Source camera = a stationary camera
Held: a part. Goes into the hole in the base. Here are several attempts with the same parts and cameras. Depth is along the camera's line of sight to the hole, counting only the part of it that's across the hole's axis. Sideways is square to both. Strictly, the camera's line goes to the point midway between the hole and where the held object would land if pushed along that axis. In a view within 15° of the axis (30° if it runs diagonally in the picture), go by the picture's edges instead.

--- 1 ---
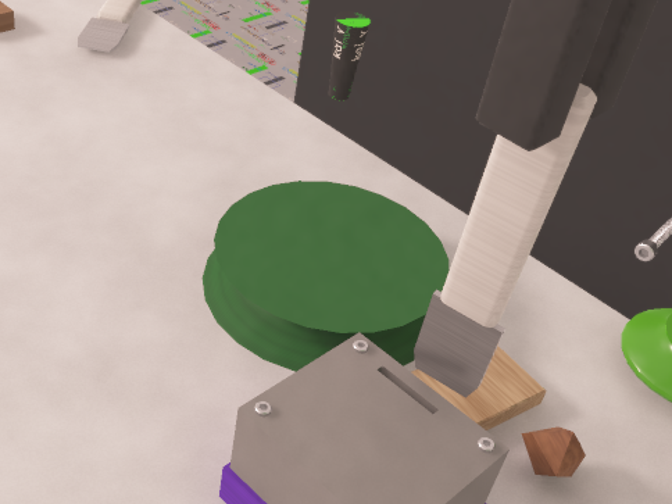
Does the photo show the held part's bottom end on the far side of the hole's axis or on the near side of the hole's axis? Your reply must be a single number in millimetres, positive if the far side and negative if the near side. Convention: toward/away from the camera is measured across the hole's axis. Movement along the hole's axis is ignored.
+6.4
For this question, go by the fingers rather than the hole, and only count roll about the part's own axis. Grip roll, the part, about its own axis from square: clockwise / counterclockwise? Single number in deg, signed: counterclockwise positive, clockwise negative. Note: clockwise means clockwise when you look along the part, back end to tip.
+11.6
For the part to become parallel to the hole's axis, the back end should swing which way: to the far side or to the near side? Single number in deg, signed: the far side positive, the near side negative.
+6.8
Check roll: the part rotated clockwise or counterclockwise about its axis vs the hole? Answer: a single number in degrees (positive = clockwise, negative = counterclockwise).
-11.4
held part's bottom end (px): [441, 381]

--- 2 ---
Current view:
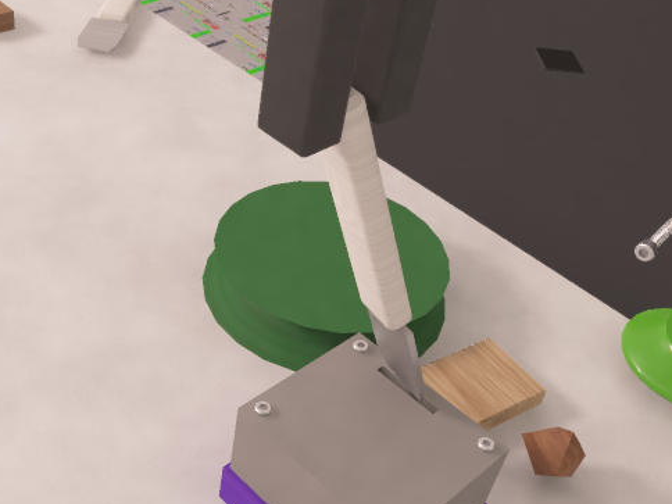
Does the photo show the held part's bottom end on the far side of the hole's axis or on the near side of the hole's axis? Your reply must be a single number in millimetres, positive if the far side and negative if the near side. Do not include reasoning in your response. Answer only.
+1.0
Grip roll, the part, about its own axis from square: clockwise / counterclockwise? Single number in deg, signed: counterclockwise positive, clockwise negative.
-16.3
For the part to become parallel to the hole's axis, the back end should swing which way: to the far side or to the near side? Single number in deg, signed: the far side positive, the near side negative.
+12.9
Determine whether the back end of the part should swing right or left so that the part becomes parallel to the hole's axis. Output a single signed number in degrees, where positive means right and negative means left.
+17.9
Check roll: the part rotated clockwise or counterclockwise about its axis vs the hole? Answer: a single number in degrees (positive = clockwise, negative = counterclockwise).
+14.5
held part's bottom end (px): [404, 381]

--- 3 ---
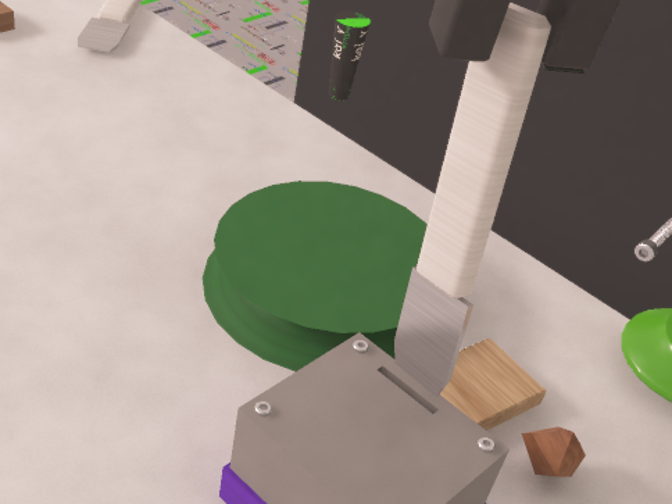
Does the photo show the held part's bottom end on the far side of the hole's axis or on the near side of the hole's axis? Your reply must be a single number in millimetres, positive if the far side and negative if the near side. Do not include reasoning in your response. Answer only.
-1.4
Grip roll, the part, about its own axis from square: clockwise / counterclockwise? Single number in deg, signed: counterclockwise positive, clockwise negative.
+29.5
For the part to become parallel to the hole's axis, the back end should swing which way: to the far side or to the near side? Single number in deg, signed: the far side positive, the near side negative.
-8.7
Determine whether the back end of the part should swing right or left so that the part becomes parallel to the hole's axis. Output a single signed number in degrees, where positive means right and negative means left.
+2.0
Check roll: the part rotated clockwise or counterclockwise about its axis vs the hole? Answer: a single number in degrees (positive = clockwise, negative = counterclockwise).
+8.2
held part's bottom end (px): [416, 379]
